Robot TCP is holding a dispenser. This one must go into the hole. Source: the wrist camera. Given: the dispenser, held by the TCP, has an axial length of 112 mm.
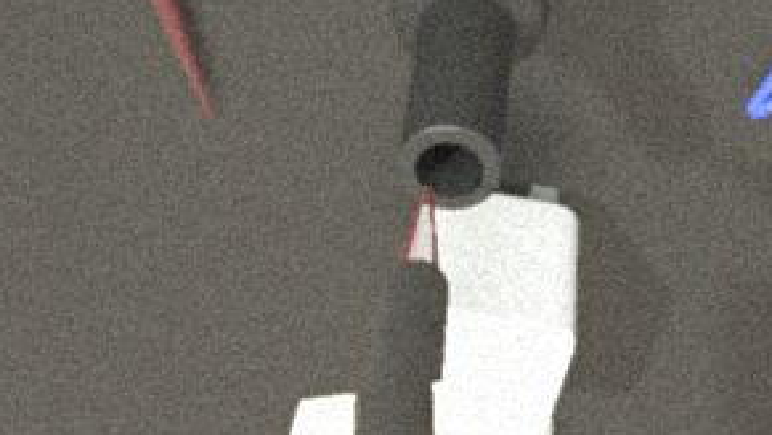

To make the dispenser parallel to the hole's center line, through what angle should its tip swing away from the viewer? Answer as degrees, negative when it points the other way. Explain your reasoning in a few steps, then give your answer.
If it were straight, the dispenser would be seen about 39° from end-on
It's seen about 19° from end-on
Its tail end leans 39 - 19 = 20° toward the viewer, so its tip points away from the viewer
Answer: -20
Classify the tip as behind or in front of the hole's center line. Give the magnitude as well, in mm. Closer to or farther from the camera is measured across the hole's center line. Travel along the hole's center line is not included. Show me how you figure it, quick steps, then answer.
Tip at (428, 189), hole at (449, 170)
Gap along the axis ≈ 11.9 mm
Pushed straight in, it lands at (435, 138)
Its miss has a component of 29.9 px toward the viewer
Scale that way ≈ 5.26 px/mm
Offset = 29.9 / 5.26 = 5.7 mm
Answer: In front, 5.7 mm
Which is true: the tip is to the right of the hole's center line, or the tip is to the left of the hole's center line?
Left
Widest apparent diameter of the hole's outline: 70 px
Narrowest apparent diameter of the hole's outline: 56 px
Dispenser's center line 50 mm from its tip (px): (410, 336)
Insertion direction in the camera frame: [0.11, -0.74, 0.66]
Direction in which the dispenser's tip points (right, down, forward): [0.06, -0.48, 0.88]
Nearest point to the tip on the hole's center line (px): (442, 221)
